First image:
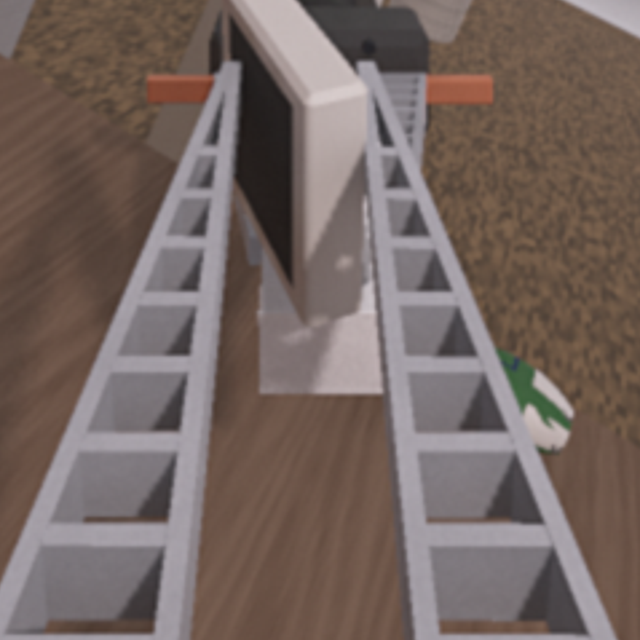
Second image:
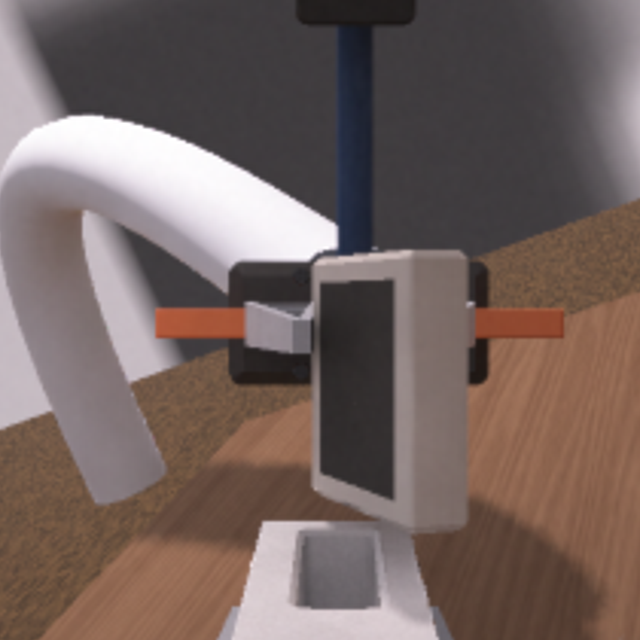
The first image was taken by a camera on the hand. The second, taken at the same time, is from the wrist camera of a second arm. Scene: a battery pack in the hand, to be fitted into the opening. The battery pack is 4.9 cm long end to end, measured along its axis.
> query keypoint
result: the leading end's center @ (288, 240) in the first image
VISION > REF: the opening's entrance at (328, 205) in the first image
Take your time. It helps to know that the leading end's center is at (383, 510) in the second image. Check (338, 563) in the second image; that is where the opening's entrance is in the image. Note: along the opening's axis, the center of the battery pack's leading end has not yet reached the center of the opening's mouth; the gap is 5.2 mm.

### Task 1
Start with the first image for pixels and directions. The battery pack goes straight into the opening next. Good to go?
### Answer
No. Tilt the battery pack's back end 3 deg to the far side, pivoting on its leading end. Roll it 22 deg clockwise, as seen from its back end. Shift the battery pack 8.5 mm right and 18.0 mm to the far side. Then push it straight in.
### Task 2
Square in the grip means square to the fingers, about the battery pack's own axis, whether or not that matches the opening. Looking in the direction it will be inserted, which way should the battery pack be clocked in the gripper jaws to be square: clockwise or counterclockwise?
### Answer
Clockwise
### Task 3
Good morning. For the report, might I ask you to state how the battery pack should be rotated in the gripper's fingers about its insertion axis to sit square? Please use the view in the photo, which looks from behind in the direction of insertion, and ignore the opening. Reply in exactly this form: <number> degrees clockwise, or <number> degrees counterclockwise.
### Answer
22 degrees clockwise
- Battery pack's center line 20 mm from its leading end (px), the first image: (288, 155)
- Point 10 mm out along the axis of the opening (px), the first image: (329, 165)
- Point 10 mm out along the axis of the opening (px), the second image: (338, 506)
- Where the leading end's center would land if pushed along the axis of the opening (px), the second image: (383, 537)
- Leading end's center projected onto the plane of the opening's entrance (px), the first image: (288, 262)
